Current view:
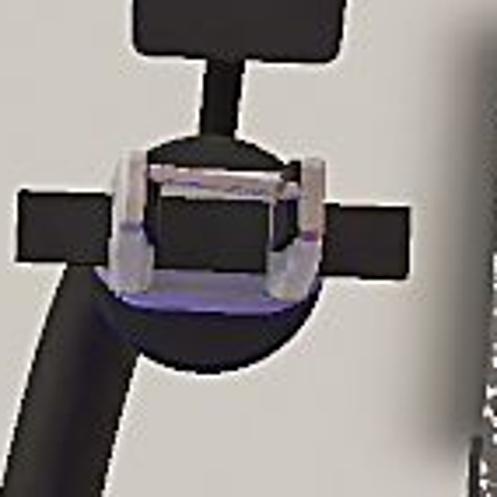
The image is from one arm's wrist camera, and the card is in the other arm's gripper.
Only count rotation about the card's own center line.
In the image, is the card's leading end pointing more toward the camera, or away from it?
Toward
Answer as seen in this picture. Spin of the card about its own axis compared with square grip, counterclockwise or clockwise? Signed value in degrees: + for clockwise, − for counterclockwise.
4.7
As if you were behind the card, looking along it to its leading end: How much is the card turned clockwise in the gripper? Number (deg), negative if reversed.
-4.7
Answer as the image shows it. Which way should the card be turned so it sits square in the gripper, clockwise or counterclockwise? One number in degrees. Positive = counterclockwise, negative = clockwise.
4.7
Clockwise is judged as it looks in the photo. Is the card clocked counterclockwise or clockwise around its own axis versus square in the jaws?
Clockwise
